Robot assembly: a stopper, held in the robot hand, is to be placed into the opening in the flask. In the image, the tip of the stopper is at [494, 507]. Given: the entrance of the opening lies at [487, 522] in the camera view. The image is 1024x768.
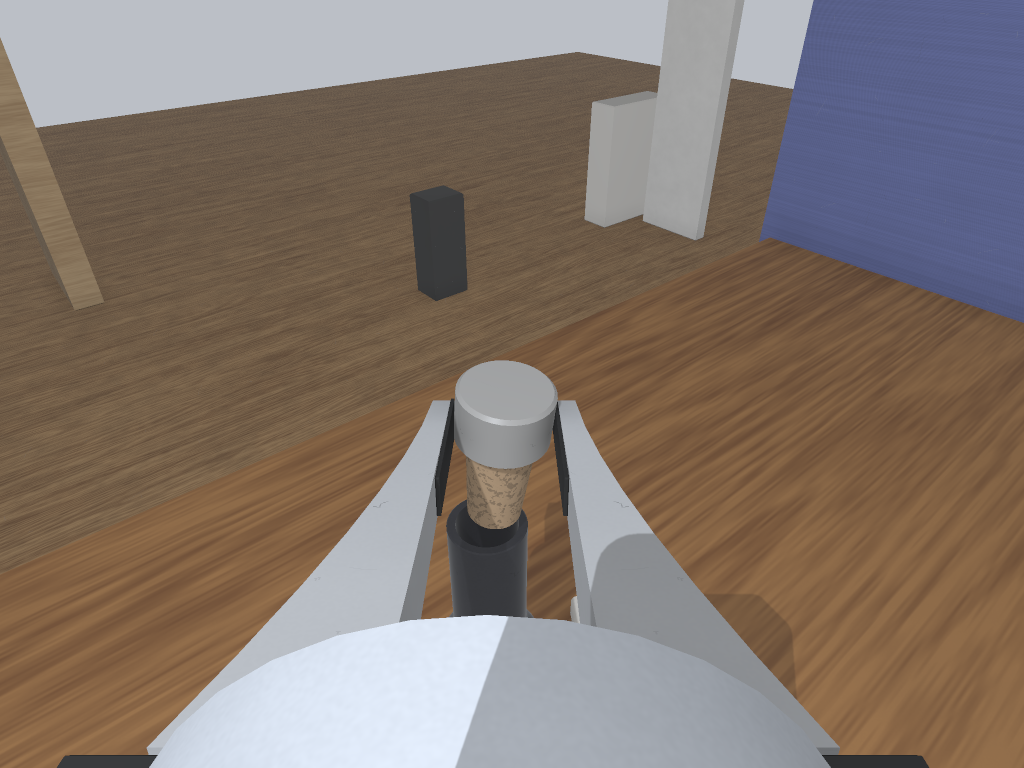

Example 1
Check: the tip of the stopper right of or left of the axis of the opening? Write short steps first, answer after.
Bottom at [494, 507], opening at [487, 522]
Gap along the axis ≈ 8.4 mm
Pushed straight in, it lands at [494, 527]
Its miss has a component of 7.3 px right
Scale that way ≈ 3.19 px/mm
Offset = 7.3 / 3.19 = 2.3 mm
So: right
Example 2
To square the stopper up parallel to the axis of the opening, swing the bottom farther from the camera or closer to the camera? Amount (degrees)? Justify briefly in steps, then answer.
If it were straight, the stopper would be seen about 45° from end-on
It's seen about 41° from end-on
Its tail end leans 45 - 41 = 4° closer to the camera, so its bottom points farther from the camera
So: 4° closer
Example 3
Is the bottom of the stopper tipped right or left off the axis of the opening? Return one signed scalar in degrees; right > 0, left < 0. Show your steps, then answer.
Bottom at [494, 507]
30 mm back along its center line: [502, 435]
If it were straight, that would be at [492, 430]
The difference has a component of 9.3 px right
At about 3.6 px/mm, that's 9.3 / 3.6 = 2.6 mm
Its tail end leans asin(2.6 / 30) = 5° that way, so its bottom points left
So: -5
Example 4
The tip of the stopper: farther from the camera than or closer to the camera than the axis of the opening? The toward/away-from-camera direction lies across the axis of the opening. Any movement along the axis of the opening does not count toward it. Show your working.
Bottom at [494, 507], opening at [487, 522]
Gap along the axis ≈ 8.4 mm
Pushed straight in, it lands at [494, 527]
Its miss has a component of 4.5 px closer to the camera
Scale that way ≈ 2.38 px/mm
Offset = 4.5 / 2.38 = 1.9 mm
So: closer
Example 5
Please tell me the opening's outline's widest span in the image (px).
64
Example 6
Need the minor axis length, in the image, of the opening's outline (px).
47
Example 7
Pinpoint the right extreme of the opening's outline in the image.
[519, 521]
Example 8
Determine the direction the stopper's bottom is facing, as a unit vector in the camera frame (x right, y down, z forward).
[-0.09, 0.78, 0.61]
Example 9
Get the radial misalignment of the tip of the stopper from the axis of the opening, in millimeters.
3.0
